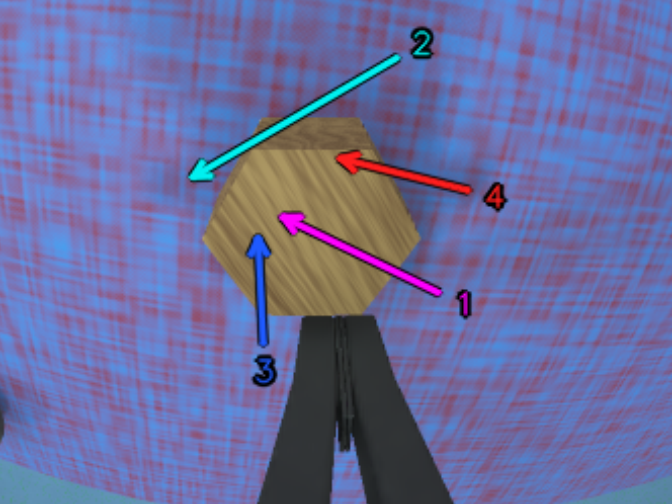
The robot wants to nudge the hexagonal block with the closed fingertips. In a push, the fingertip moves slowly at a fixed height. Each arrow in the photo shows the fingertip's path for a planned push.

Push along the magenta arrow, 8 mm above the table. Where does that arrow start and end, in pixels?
From (438, 292) to (282, 217)

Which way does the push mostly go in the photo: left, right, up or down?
left

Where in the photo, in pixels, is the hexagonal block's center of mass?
(311, 215)

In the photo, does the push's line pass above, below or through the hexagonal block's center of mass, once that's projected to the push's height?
Below it

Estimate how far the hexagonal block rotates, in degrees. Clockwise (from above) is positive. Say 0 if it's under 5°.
42
